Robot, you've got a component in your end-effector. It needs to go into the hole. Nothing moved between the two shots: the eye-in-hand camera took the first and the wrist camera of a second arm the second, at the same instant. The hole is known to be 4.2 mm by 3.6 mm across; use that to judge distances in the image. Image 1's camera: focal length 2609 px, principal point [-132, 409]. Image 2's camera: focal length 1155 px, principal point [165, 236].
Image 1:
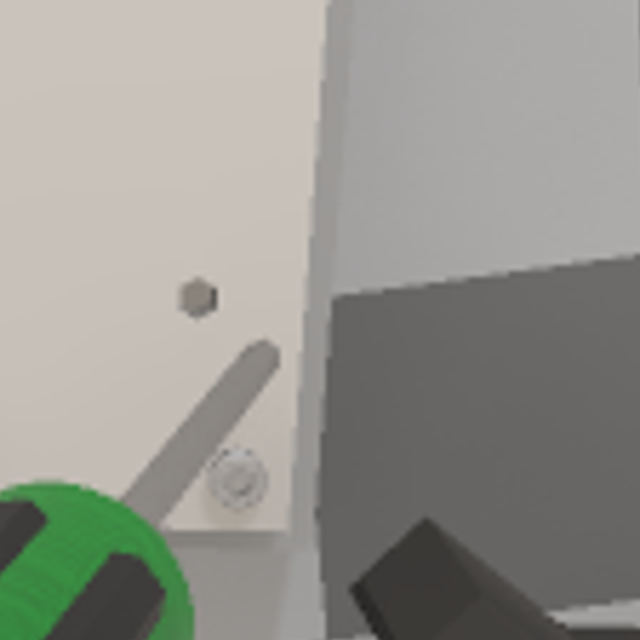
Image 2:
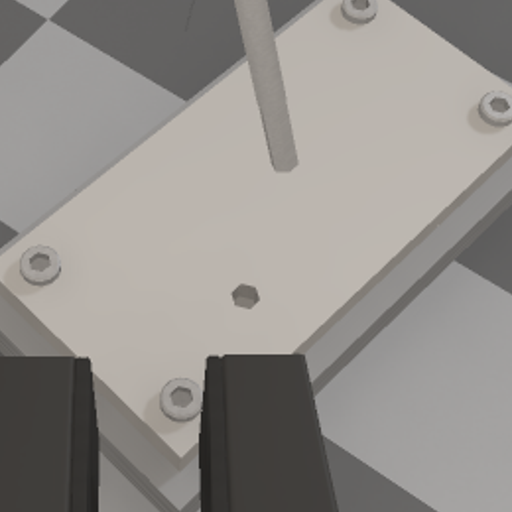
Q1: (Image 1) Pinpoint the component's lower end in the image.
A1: [263, 356]
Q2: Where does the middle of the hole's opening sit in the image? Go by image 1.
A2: [197, 298]
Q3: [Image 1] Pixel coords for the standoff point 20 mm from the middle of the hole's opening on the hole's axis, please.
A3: [229, 346]
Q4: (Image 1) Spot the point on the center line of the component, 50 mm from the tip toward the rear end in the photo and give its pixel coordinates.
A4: [130, 524]
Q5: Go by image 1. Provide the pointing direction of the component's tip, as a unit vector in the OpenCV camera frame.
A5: [0.32, -0.24, 0.92]
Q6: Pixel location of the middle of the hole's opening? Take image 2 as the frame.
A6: [245, 296]
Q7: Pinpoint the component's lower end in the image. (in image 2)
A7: [285, 165]
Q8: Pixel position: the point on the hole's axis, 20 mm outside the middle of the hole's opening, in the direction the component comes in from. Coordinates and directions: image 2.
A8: [258, 223]
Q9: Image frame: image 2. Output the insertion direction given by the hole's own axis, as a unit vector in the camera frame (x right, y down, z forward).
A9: [-0.02, 0.50, 0.86]
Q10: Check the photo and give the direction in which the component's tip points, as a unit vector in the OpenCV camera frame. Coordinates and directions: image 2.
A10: [0.22, 0.67, 0.70]
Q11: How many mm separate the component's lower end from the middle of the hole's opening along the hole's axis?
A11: 32.1 mm
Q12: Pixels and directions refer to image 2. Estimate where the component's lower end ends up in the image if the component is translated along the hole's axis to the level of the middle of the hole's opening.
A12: [260, 291]
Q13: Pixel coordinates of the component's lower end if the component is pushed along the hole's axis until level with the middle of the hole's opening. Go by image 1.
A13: [208, 278]
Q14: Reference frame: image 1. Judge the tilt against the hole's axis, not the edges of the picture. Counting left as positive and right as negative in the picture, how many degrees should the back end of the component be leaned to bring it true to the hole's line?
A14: -19°
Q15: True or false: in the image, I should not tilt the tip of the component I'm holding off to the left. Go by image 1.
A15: False
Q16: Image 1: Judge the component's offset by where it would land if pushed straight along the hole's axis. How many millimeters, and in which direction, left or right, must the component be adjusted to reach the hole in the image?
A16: 1.0 mm, left
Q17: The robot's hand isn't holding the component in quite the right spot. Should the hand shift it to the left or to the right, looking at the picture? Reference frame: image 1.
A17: It should shift it to the left.
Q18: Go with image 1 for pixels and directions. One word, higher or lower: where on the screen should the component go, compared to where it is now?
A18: lower
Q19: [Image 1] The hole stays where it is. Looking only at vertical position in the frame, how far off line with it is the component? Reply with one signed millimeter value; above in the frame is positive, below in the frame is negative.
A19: +2.0 mm
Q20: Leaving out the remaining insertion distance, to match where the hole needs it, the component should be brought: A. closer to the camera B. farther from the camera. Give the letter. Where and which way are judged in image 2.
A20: A
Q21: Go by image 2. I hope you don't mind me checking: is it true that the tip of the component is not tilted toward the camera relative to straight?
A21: No
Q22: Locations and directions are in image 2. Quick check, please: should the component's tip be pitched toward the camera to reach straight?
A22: No
